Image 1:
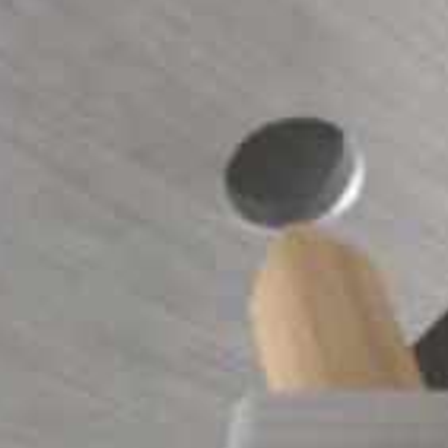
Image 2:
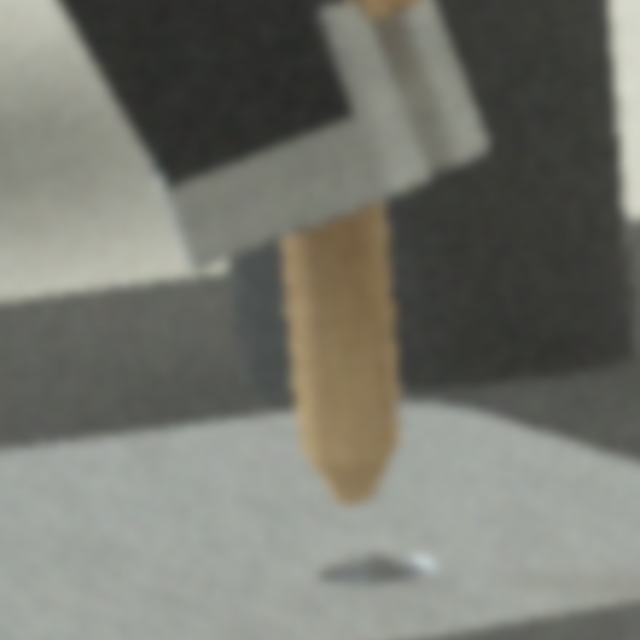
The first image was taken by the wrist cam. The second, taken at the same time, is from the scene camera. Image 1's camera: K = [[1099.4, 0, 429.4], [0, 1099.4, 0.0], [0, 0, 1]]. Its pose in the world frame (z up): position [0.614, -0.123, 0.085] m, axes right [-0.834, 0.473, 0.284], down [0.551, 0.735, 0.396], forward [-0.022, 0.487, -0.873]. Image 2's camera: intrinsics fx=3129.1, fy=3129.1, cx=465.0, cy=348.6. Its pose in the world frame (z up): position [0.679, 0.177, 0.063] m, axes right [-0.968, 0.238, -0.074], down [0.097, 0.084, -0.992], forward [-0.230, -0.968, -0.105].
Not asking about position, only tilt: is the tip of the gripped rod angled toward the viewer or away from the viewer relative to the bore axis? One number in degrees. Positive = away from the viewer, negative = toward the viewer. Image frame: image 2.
+6
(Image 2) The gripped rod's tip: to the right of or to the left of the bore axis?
left
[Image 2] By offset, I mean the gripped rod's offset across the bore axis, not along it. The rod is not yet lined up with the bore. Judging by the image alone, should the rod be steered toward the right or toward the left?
Toward the right
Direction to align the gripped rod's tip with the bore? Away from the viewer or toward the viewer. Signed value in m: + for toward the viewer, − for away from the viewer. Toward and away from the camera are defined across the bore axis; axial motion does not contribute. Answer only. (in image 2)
-0.0002
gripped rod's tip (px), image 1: (296, 239)
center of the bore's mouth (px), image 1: (293, 177)
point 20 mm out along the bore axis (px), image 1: (374, 378)
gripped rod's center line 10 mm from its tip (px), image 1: (336, 355)
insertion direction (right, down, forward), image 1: [-0.33, -0.44, 0.83]
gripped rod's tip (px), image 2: (355, 499)
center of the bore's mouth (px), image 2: (373, 568)
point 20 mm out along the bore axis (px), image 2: (363, 335)
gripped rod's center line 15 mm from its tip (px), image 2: (341, 327)
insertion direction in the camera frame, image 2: [0.04, 0.98, 0.17]
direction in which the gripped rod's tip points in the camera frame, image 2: [0.06, 0.96, 0.27]
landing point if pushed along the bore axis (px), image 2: (358, 569)
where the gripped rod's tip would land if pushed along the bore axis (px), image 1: (277, 187)
